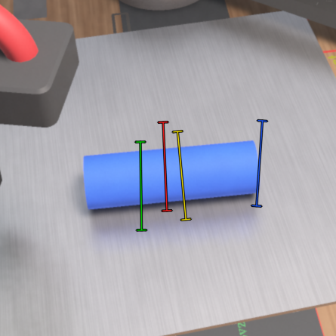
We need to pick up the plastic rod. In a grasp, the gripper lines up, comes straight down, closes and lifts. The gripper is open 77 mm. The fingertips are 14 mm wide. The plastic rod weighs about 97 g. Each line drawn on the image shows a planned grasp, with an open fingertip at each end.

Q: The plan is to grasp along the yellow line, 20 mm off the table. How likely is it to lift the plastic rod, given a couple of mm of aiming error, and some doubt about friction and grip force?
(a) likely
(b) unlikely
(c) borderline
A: a
